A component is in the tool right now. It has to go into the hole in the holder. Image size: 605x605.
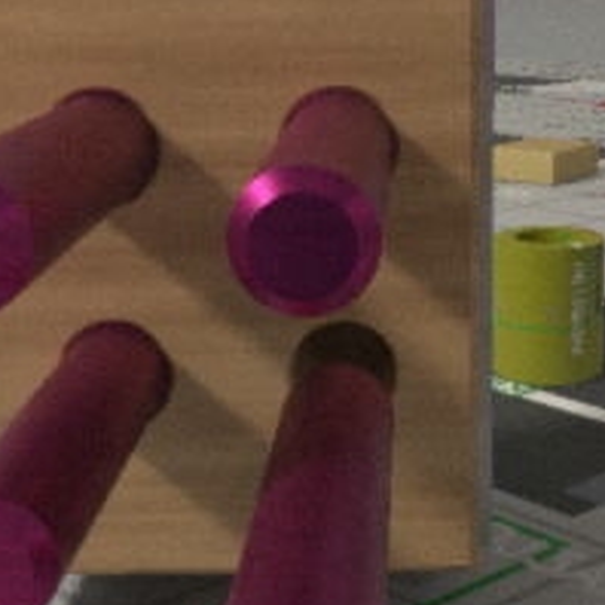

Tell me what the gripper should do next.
It's lined up and straight, so push it straight in.
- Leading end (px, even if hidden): [338, 412]
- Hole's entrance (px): [344, 373]
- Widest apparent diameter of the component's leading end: 79 px
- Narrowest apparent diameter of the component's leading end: 74 px
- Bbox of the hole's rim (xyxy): [290, 322, 397, 423]
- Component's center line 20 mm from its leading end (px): [324, 501]
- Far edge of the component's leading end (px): [333, 448]
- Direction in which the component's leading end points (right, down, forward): [-0.01, -0.27, 0.96]
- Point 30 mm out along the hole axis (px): [324, 495]

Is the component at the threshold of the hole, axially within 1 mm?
No
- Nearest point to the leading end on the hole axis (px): [338, 411]
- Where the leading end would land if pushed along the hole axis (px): [344, 374]
